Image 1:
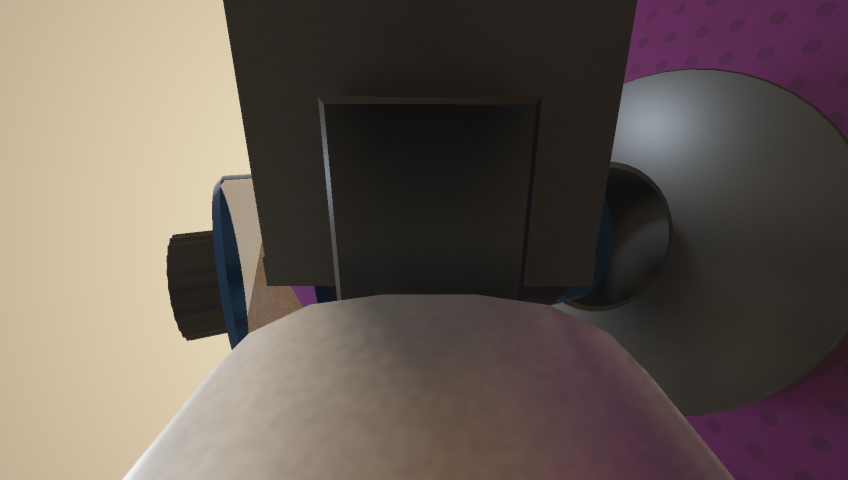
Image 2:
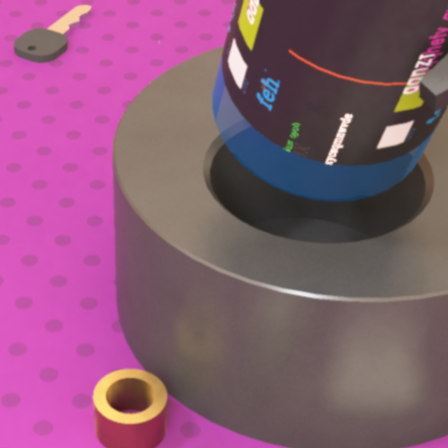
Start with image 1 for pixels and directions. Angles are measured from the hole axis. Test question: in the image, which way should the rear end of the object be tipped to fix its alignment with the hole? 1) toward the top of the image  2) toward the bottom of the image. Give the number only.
1
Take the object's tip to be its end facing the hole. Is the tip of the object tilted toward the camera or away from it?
toward
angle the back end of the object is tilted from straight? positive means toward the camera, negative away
-9°
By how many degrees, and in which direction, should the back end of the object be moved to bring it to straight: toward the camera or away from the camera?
9°, toward the camera
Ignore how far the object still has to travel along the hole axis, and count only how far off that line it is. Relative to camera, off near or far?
Far
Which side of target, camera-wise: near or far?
Far.
